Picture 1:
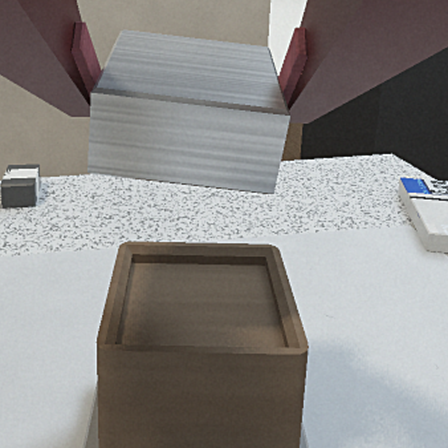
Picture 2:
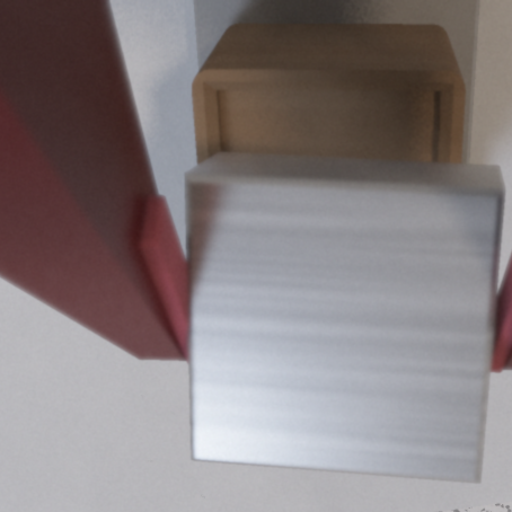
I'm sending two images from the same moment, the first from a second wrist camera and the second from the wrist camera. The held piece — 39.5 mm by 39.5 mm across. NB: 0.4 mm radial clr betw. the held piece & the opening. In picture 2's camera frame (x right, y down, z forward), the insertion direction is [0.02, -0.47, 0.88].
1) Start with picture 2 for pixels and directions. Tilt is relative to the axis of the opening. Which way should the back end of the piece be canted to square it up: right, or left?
It should be canted right.
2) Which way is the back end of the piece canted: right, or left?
It's canted left.
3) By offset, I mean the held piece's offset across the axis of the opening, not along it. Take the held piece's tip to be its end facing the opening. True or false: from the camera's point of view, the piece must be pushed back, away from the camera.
True
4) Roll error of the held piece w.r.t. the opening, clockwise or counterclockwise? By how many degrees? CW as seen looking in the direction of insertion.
clockwise, 1 deg
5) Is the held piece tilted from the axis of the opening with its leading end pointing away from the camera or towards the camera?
away
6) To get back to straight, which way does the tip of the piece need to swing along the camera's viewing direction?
Toward the camera
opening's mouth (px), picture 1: (200, 288)
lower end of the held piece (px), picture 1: (184, 141)
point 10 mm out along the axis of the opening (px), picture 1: (201, 254)
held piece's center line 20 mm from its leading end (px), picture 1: (193, 64)
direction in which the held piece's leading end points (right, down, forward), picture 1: [-0.11, 0.91, 0.41]
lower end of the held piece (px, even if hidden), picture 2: (353, 291)
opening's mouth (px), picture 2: (329, 200)
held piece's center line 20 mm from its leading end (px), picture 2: (337, 335)
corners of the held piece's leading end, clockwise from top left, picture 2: (227, 157), (492, 170), (472, 418), (229, 400)
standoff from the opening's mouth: 41.5 mm
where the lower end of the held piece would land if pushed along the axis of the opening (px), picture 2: (357, 192)
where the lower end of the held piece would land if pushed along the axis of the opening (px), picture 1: (180, 291)
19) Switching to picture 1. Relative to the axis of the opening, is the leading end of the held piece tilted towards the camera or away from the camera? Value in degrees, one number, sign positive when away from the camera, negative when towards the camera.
10
